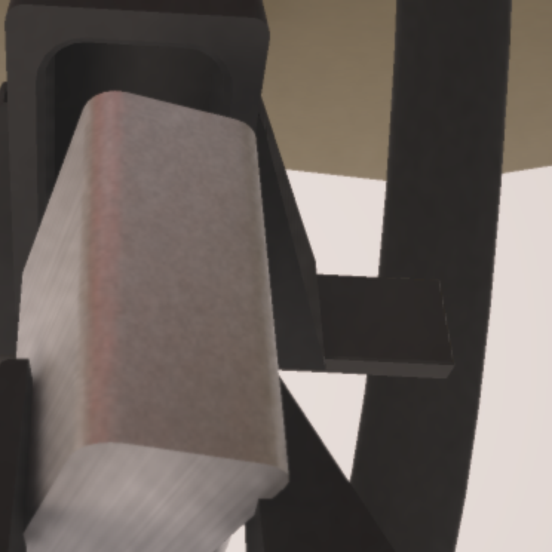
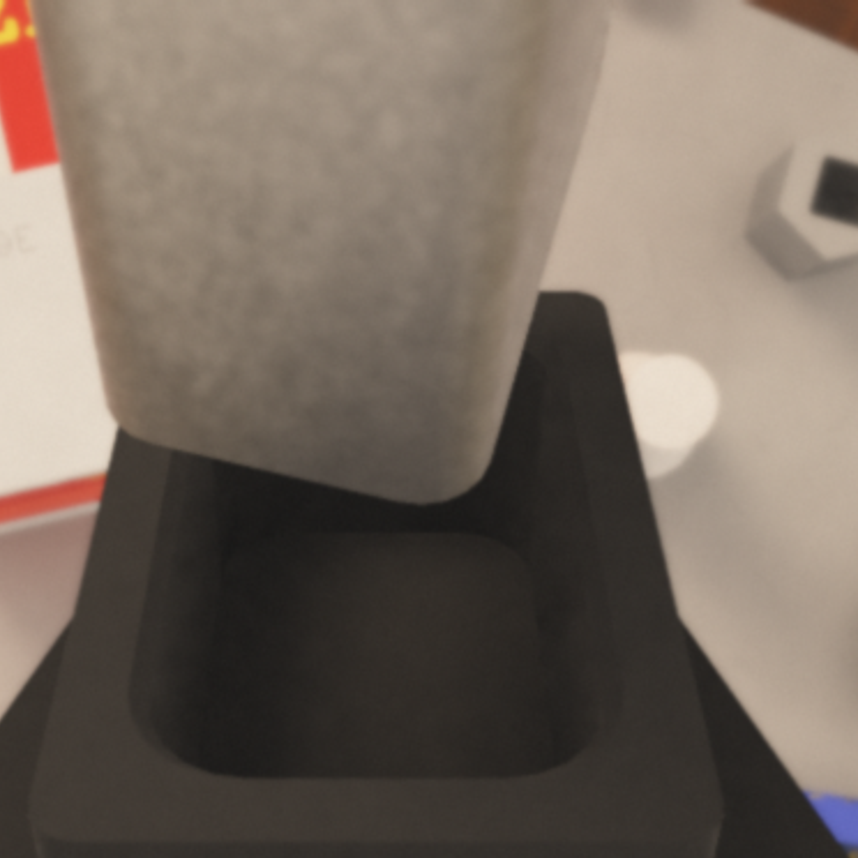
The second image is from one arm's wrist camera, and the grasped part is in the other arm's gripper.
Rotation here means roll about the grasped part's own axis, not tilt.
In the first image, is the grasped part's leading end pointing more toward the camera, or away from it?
away

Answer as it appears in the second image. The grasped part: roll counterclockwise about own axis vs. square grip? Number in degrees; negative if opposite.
-18

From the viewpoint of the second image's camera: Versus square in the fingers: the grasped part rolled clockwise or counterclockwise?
clockwise

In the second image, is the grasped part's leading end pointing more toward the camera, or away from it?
away

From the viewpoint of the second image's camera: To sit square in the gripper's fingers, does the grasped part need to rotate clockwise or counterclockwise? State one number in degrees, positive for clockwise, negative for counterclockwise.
-18

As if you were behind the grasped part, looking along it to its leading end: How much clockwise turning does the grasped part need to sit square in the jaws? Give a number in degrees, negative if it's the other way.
-18
